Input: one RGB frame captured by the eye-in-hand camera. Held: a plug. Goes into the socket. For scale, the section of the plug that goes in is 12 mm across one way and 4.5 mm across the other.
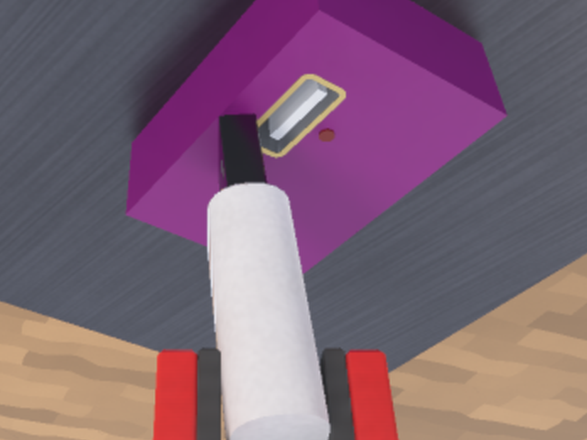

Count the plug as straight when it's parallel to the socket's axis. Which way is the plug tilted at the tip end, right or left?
Left

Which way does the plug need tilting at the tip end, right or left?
Right

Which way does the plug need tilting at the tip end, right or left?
Right

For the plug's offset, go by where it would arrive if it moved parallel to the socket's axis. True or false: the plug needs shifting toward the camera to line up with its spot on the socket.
True

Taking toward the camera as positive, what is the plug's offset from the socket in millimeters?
-4 mm

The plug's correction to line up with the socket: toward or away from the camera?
Toward

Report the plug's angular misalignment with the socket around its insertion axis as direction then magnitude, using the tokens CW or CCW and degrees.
CCW 34

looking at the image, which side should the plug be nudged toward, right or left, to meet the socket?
right

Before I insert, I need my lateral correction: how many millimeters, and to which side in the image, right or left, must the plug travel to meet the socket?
7 mm, right

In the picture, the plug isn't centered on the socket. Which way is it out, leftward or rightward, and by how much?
Leftward, 7 mm
